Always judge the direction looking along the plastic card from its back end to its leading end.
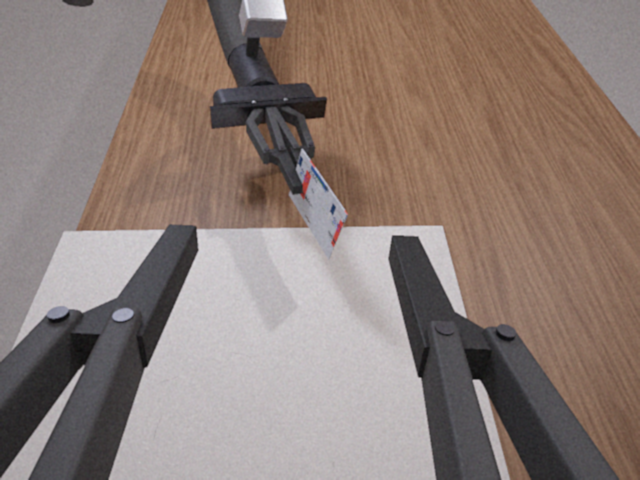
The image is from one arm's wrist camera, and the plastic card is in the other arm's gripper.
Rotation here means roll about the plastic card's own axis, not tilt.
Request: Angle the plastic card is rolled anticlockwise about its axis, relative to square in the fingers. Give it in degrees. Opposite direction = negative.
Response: 9
